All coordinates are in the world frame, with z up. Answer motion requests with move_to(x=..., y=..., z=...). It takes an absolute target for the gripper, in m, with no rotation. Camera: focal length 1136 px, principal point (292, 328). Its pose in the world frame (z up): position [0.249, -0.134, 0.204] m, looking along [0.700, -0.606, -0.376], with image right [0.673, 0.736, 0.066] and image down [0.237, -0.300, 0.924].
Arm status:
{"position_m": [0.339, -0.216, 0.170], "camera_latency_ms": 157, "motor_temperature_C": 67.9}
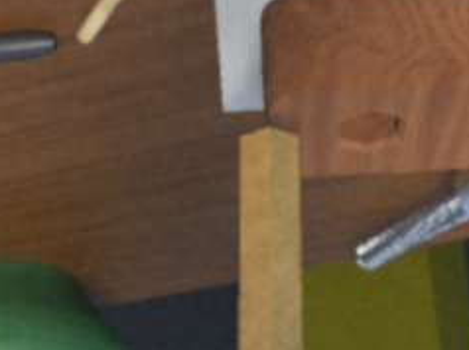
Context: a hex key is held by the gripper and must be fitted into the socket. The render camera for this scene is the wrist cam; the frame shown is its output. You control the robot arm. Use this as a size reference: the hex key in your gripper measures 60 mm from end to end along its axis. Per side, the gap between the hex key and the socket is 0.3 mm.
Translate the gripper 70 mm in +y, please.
move_to(x=0.339, y=-0.146, z=0.170)
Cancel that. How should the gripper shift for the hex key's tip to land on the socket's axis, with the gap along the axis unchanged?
move_to(x=0.356, y=-0.213, z=0.170)
